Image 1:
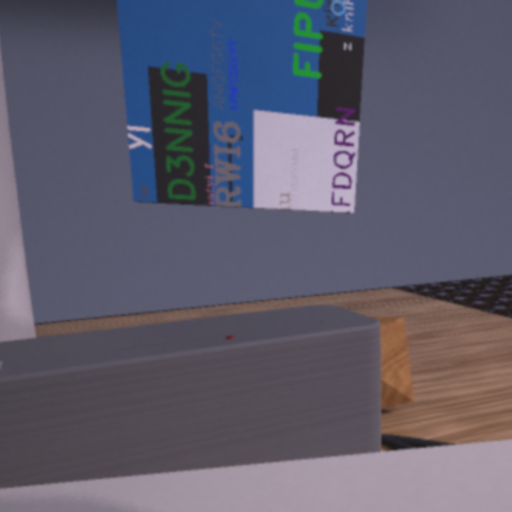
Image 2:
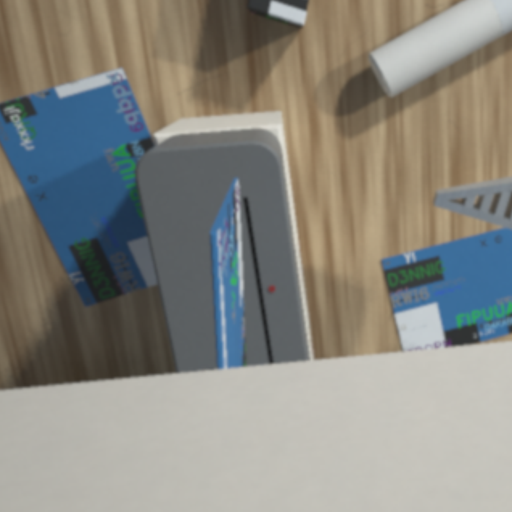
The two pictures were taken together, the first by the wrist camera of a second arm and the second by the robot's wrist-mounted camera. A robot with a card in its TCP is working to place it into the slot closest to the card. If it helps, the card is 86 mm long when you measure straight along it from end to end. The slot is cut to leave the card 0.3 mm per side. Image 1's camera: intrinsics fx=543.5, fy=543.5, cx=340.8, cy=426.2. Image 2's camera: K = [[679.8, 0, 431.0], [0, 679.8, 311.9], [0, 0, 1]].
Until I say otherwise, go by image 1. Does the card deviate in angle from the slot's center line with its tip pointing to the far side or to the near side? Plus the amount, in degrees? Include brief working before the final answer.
If it were straight, the card would be seen about 90° from end-on
It's seen about 89° from end-on
Its rear end leans 90 - 89 = 1° to the near side, so its tip points to the far side
Answer: 1 deg to the far side

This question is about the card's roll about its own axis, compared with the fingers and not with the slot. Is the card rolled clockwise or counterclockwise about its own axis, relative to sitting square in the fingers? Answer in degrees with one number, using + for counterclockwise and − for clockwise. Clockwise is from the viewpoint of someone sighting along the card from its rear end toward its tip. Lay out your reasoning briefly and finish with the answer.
Across its tip, its midline runs from (140, 202) to (348, 213)
Square in the fingers, that would run from (141, 202) to (344, 212)
So it's rolled about 6° clockwise
Answer: -6

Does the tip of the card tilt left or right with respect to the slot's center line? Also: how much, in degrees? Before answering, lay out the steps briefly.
Tip at (251, 208)
30 mm back along its center line: (250, 63)
If it were straight, that would be at (238, 63)
The difference has a component of 11.7 px right
At about 4.51 px/mm, that's 11.7 / 4.51 = 2.6 mm
Its rear end leans asin(2.6 / 30) = 5° that way, so its tip points left
Answer: 5 deg left

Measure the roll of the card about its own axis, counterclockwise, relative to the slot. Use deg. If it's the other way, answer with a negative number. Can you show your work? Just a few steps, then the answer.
Across its tip, its midline runs from (140, 202) to (348, 213)
Matched to the slot, that would run from (141, 202) to (344, 212)
So it's rolled about 6° clockwise
Answer: -6

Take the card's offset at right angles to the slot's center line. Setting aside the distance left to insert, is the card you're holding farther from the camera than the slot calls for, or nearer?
Farther

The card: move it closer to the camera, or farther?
Closer
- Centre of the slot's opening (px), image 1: (226, 335)
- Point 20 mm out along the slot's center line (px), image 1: (217, 253)
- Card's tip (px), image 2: (241, 289)
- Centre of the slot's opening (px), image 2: (259, 289)
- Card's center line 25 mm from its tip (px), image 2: (238, 316)
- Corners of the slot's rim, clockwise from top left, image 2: (243, 200), (248, 200), (274, 370), (270, 371)
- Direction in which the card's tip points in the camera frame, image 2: [-0.24, -0.26, 0.94]
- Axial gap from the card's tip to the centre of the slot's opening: 29.9 mm
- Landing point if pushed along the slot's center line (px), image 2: (247, 257)
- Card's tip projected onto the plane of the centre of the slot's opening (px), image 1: (261, 328)

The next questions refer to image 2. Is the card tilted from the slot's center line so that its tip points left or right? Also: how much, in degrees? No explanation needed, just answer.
1 deg left

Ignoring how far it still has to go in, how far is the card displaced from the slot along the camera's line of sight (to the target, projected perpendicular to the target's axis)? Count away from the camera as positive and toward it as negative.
-9.2 mm
